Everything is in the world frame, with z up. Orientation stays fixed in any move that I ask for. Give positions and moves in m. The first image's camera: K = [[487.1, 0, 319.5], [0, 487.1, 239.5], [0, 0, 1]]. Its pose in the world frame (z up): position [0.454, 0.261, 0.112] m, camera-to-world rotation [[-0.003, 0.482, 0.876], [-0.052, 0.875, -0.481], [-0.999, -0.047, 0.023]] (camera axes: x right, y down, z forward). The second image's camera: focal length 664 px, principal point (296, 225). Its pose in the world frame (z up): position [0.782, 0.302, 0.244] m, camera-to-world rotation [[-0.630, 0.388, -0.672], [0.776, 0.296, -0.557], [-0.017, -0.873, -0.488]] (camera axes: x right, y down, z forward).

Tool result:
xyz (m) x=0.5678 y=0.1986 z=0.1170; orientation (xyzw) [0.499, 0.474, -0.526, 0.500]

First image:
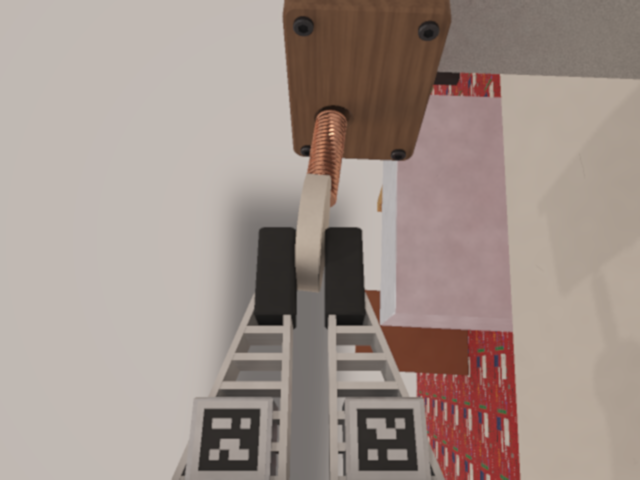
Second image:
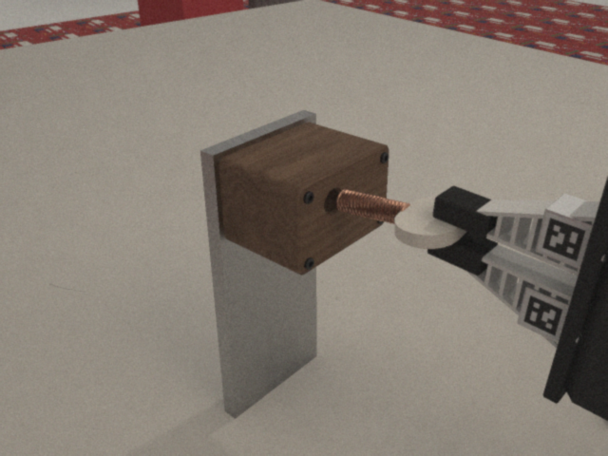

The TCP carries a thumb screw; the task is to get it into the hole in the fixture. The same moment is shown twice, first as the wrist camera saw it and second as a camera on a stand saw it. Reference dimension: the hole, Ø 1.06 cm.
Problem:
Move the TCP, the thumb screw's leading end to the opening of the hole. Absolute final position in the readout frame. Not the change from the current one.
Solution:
x=0.5701 y=0.1955 z=0.1163

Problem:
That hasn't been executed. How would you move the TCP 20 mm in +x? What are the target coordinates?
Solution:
x=0.5878 y=0.1986 z=0.1170

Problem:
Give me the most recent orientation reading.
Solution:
[0.499, 0.474, -0.526, 0.500]
